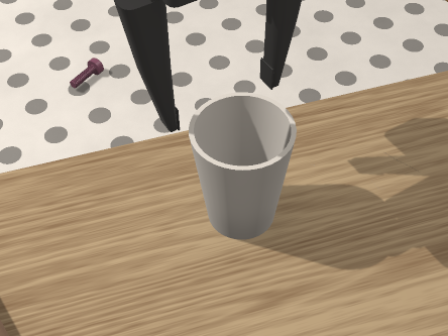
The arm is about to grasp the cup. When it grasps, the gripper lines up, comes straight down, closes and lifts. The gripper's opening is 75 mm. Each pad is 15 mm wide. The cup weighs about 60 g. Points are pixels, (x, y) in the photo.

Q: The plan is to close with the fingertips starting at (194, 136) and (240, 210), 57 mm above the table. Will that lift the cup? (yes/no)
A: yes
